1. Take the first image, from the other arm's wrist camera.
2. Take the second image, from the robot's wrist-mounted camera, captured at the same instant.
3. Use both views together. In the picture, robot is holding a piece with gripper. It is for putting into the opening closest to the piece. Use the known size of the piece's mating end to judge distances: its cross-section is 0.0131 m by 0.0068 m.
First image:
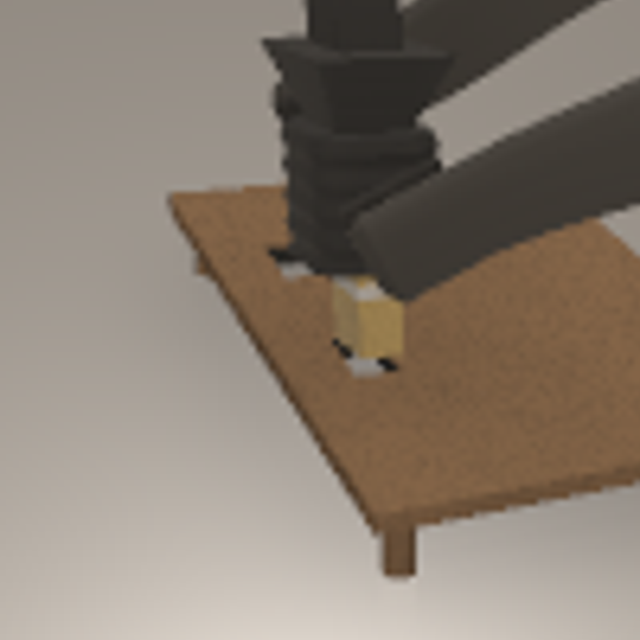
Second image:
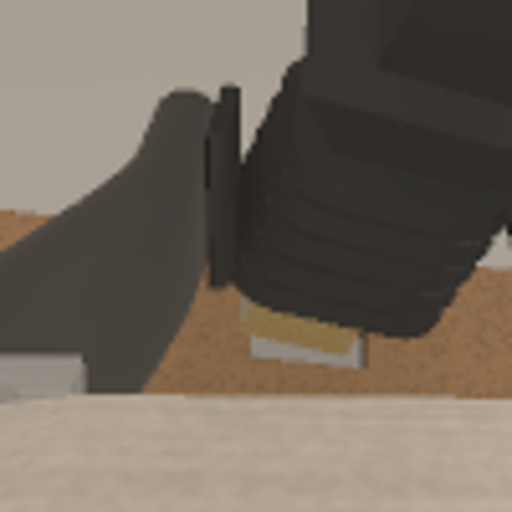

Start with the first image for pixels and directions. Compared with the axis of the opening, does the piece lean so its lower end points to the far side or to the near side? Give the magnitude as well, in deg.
Near side, 10.4°

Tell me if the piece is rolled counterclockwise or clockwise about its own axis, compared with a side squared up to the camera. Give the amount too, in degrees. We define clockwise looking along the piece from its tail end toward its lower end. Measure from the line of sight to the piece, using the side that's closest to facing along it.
Hard to tell from this view: somewhere between 9.0° clockwise and 27.0° counterclockwise. A closer look or another angle would help.

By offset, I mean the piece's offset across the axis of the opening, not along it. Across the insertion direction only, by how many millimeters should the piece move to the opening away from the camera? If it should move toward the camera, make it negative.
+2.3 mm

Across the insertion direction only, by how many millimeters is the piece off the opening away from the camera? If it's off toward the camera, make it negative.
-2.3 mm

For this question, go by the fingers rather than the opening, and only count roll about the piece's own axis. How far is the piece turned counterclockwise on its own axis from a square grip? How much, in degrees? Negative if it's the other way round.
-0.1

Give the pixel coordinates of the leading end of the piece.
(369,346)

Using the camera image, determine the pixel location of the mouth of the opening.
(364,354)

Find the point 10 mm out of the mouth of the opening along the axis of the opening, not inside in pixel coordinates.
(364,298)

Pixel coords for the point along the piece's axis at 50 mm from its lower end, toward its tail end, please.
(353,21)

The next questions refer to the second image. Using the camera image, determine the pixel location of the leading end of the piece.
(292,321)

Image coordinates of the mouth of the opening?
(309,336)

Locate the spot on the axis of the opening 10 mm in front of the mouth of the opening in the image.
(323,284)

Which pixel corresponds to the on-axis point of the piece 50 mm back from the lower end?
(466,28)

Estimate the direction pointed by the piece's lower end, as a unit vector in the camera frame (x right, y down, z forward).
[-0.38, 0.66, 0.64]

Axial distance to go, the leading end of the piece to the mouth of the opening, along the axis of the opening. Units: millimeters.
2.6 mm

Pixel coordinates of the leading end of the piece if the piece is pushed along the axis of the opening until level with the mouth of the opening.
(289,334)

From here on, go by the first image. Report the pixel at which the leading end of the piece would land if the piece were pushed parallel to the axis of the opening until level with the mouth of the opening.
(369,360)

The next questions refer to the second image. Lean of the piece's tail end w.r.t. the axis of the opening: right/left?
Right

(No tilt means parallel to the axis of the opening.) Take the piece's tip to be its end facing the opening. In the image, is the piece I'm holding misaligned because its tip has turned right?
No
